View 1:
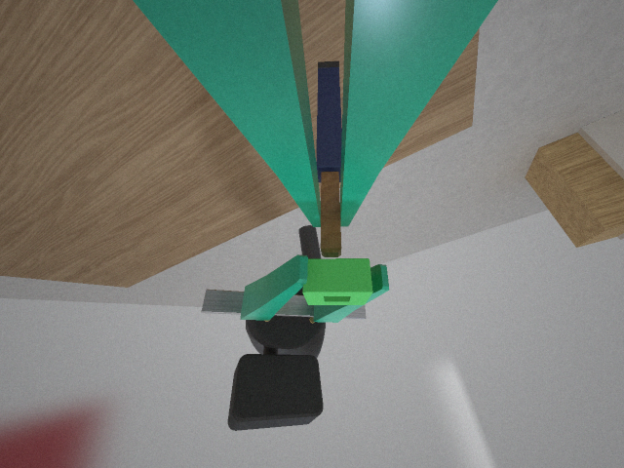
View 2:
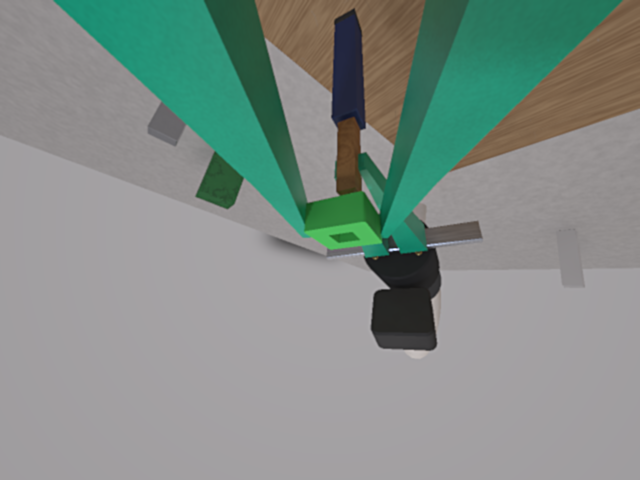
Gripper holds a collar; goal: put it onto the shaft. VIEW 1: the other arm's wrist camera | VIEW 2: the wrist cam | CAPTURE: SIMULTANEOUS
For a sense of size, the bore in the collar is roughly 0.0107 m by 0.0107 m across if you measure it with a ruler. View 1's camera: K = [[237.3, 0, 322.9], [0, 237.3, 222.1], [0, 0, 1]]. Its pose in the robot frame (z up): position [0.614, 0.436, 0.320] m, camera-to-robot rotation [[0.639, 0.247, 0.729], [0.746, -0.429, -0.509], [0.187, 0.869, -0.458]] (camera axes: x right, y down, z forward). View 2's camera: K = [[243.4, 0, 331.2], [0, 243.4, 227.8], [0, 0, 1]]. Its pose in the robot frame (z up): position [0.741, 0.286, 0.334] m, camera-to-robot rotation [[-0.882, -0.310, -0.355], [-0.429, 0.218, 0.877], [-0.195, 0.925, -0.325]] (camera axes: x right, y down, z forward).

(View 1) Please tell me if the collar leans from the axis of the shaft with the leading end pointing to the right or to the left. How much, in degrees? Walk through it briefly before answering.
Leading end at (336, 268)
10 mm back along its center line: (336, 291)
If it were straight, that would be at (336, 291)
The difference has a component of 0.1 px to the right
At about 2.36 px/mm, that's 0.1 / 2.36 = 0.0 mm
Its tail end leans asin(0.0 / 10) = 0° that way
Answer: 0 degrees

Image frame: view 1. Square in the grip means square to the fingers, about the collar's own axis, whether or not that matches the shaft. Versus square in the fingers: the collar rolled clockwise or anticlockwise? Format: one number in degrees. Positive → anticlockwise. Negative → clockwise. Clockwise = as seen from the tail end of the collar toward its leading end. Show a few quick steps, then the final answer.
Across its leading end, its midline runs from (306, 269) to (365, 268)
Square in the fingers, that would run from (307, 265) to (362, 271)
So it's rolled about 21° anticlockwise
Answer: 21

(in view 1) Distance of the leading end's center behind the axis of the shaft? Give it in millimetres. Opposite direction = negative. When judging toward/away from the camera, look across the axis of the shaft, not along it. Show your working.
View 1: leading end at (336, 268), shaft at (331, 255)
View 2: leading end at (344, 210), shaft at (349, 197)
Let g be the gap along the axis, d the offset away from view 1's camera, and s the offset to the right in view 1
s ≈ 2.1 mm
In view 1 it looks 6.1 mm out along the axis: 0.94 g + 0.33 d = 6.1
In view 2 it looks 5.6 mm out along the axis: 0.85 g - 0.49 d + 0.19 s = 5.6
Solving: g = 6.3 mm, d = 0.4 mm
Answer: 0.4

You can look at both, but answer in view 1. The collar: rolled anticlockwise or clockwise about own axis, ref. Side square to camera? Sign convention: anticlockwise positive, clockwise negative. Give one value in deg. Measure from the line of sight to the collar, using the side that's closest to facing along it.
-2

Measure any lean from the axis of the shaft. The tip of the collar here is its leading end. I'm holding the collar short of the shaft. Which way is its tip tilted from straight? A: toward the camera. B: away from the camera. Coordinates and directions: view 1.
B

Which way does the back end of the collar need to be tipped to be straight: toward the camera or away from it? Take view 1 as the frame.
The back end needs to be tipped away from the camera.

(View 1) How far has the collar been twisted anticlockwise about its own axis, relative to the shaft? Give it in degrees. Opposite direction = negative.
-1
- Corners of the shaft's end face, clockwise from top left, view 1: (323, 252), (338, 252), (338, 257), (324, 257)
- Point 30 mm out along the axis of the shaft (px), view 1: (332, 326)
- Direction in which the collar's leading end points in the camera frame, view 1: [0.00, -0.87, 0.49]
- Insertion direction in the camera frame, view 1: [0.00, -0.89, 0.46]
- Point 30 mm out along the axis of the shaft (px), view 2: (349, 260)
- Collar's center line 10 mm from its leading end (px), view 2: (344, 230)
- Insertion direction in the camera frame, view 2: [0.03, -0.91, 0.41]
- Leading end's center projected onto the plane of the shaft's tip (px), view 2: (344, 198)
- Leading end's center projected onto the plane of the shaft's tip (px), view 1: (335, 255)

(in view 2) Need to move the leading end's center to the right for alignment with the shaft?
Yes
